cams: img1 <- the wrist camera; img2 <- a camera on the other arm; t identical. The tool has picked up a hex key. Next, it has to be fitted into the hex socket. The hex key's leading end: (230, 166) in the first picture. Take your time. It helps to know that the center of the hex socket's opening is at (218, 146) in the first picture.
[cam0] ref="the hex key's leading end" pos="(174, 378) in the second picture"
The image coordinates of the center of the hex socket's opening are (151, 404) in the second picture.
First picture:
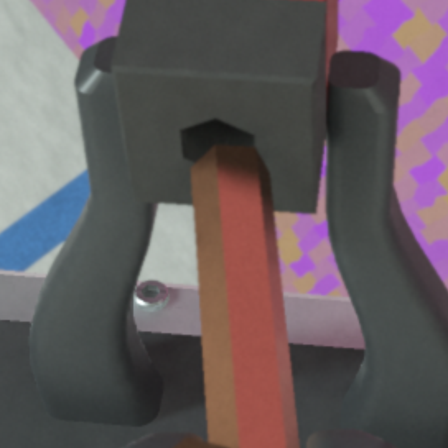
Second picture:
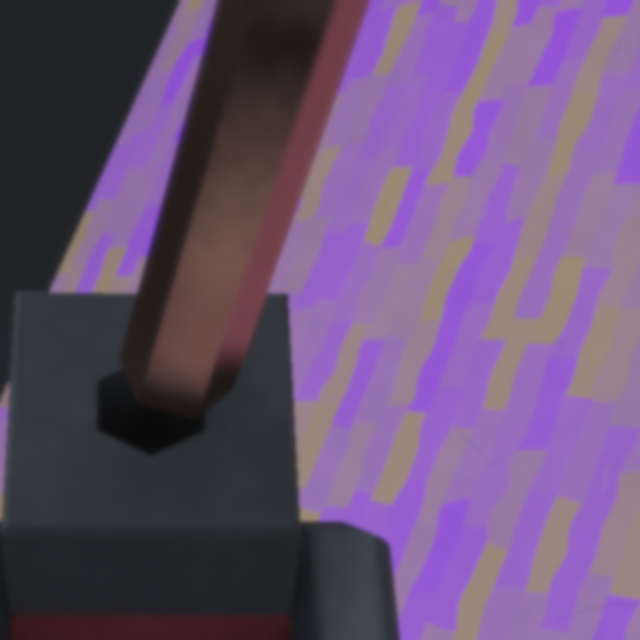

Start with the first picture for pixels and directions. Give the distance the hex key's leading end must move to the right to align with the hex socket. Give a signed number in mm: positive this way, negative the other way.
-1.4
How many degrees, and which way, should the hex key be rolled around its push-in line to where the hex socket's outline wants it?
19° clockwise.
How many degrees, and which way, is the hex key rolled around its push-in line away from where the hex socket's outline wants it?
19° counterclockwise.
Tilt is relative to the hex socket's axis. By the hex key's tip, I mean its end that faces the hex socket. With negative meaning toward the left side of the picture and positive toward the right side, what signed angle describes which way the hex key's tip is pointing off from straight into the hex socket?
-10°
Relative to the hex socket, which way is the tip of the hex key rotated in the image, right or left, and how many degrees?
Left, 10 degrees
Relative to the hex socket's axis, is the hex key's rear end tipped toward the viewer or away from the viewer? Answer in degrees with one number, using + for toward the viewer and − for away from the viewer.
5
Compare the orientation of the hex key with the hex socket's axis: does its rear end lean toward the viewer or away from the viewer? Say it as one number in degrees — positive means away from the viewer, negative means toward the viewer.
-5
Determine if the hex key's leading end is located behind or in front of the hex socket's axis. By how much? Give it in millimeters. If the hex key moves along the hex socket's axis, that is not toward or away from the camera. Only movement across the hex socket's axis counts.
in front, 0.4 mm
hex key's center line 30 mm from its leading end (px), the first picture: (253, 434)
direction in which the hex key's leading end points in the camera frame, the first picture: [-0.07, -0.80, 0.60]
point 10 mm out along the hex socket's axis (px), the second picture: (151, 304)
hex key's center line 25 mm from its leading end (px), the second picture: (271, 69)
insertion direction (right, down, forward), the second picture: [0.00, 0.57, 0.82]
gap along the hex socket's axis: 2.5 mm
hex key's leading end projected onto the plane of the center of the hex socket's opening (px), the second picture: (174, 402)
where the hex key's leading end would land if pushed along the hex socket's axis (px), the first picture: (233, 146)
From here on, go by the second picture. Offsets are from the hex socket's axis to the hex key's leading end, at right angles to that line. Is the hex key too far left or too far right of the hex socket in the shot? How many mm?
Right, 1.5 mm
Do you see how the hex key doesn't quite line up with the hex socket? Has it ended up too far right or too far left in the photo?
It's ended up too far right.
